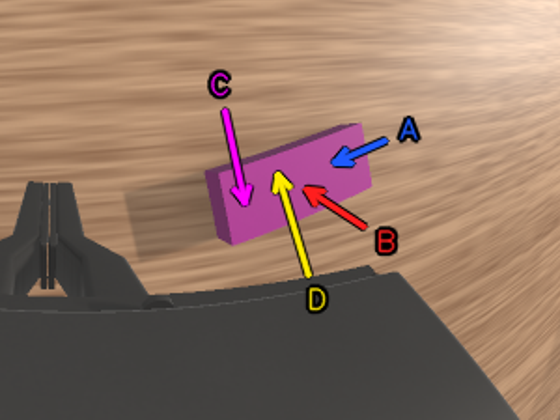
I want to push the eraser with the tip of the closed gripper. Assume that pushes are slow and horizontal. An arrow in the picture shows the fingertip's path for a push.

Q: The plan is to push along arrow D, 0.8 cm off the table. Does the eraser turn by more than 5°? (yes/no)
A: yes
